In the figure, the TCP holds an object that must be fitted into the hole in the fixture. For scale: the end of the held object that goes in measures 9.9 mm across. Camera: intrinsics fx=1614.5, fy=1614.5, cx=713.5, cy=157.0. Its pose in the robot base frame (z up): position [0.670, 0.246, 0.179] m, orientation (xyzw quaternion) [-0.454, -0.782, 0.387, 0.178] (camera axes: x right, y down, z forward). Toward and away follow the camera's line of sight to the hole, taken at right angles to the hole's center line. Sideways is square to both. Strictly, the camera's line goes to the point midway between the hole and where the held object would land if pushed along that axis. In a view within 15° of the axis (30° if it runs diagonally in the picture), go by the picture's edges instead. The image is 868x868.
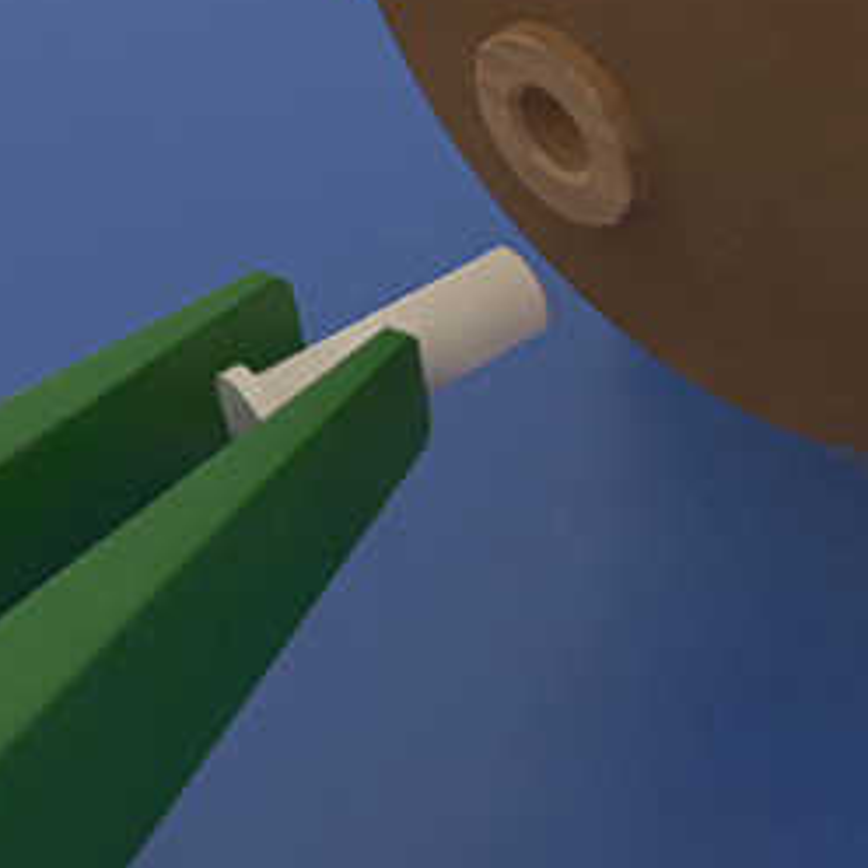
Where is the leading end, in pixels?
(519, 289)
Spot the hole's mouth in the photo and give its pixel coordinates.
(548, 134)
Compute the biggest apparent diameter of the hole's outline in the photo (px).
101 px
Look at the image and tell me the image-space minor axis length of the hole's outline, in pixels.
49 px
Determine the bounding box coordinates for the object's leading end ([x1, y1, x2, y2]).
[492, 247, 548, 331]
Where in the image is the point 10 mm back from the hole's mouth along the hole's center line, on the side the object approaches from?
(476, 185)
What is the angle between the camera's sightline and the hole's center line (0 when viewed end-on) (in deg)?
61°
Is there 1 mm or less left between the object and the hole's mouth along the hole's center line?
no
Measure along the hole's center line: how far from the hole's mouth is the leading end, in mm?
8.2 mm
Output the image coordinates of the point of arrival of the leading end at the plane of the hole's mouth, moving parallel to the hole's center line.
(575, 247)
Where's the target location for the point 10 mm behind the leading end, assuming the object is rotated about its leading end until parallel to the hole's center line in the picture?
(448, 343)
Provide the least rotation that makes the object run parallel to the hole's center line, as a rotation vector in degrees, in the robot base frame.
[1, 4, 6]
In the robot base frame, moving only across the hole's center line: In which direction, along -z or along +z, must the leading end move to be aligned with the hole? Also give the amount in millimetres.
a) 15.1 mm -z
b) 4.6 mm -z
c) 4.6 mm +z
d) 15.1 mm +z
d
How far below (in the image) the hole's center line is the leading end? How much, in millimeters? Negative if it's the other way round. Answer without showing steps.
11.3
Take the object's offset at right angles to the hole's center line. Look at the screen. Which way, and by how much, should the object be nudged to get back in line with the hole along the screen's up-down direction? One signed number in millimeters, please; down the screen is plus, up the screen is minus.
-11.3 mm
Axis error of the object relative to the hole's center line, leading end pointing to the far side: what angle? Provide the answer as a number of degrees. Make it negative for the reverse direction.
-1
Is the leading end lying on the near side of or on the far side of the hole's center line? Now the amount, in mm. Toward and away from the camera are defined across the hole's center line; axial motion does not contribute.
far side, 10.2 mm
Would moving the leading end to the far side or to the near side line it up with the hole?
near side
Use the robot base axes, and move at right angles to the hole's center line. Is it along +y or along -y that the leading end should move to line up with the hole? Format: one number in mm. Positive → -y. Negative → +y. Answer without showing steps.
1.2
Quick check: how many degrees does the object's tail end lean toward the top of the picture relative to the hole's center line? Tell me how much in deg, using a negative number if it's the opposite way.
8
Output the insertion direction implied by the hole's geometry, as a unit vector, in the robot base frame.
[-0.98, 0.18, 0.00]
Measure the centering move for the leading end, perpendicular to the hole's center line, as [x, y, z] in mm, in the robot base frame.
[-0.2, -1.2, 15.1]
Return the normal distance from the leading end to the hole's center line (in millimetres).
15.2 mm
